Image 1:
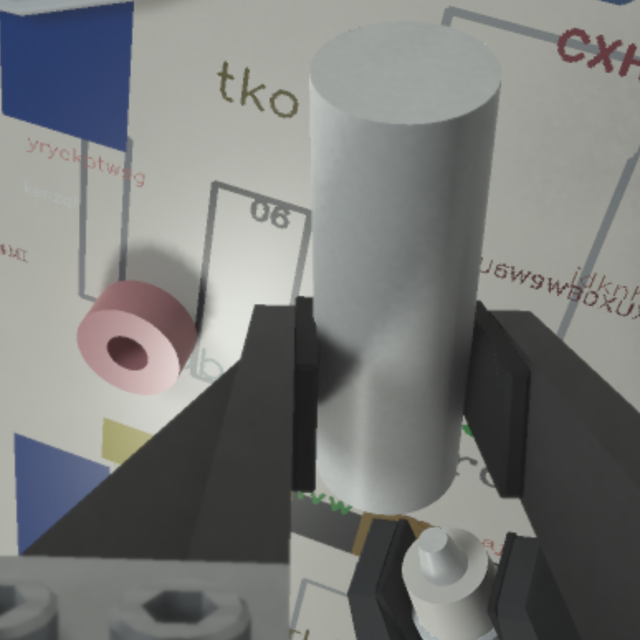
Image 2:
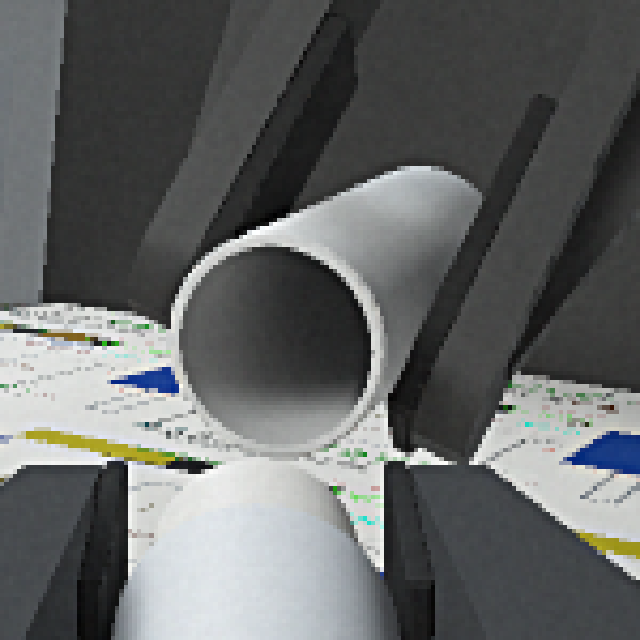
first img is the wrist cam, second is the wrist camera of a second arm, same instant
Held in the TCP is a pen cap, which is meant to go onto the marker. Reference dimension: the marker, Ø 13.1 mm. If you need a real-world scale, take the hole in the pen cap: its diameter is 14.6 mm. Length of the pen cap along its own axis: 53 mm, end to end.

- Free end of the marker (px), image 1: [432, 539]
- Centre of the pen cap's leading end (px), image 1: [386, 458]
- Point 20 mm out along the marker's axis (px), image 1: [389, 448]
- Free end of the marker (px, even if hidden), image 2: [255, 514]
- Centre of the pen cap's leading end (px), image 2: [274, 346]
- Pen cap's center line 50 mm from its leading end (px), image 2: [415, 251]
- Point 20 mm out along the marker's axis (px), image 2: [255, 401]
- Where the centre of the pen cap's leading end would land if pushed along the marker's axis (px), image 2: [278, 463]
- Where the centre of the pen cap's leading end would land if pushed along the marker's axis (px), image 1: [435, 562]
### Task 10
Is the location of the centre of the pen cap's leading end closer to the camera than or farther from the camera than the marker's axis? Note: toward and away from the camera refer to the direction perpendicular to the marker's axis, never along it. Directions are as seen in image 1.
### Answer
Closer
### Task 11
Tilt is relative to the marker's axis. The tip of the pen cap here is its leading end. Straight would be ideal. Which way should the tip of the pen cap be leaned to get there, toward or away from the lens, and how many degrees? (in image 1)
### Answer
Toward the lens, 5°
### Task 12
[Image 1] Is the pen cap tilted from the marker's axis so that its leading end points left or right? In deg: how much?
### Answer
Left, 17 degrees
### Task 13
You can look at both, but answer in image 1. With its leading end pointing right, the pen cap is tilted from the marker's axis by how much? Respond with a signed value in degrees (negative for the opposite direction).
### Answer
-17
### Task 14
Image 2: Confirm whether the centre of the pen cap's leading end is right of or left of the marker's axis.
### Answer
Right
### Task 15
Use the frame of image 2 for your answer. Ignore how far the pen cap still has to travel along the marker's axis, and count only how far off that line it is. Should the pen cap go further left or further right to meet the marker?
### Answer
left
